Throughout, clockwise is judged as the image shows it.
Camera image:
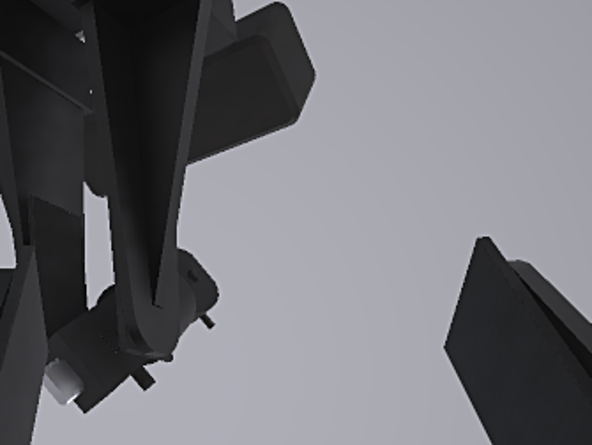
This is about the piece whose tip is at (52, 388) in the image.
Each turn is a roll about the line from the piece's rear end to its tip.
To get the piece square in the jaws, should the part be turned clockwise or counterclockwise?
Clockwise

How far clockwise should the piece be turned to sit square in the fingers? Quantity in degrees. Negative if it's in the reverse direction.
22
